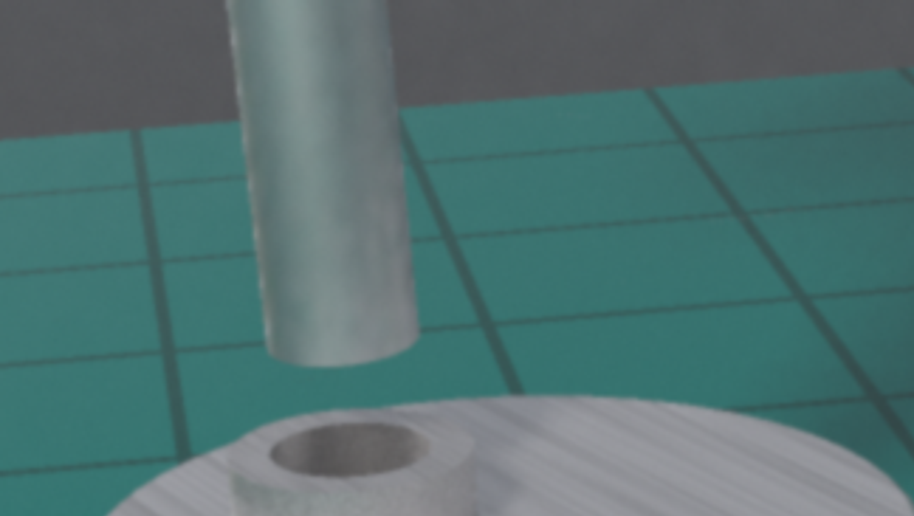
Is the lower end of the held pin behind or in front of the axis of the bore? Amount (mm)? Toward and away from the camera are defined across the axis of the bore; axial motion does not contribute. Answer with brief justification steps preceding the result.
Leading end at (343, 340), bore at (350, 449)
Gap along the axis ≈ 10.2 mm
Pushed straight in, it lands at (349, 446)
Its miss has a component of 2.7 px away from the viewer
Scale that way ≈ 3.65 px/mm
Offset = 2.7 / 3.65 = 0.7 mm
=> behind, 0.7 mm

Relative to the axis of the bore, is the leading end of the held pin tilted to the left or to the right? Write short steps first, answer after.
Leading end at (343, 340)
20 mm back along its center line: (320, 125)
If it were straight, that would be at (329, 124)
The difference has a component of 9.7 px to the left
At about 11.34 px/mm, that's 9.7 / 11.34 = 0.9 mm
Its rear end leans asin(0.9 / 20) = 3° that way, so its leading end points to the right
=> right

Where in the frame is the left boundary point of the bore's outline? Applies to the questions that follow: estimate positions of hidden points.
(269, 454)

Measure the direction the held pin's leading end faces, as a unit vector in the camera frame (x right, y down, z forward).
[0.10, 0.91, 0.41]

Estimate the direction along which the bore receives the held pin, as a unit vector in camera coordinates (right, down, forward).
[0.06, 0.92, 0.39]
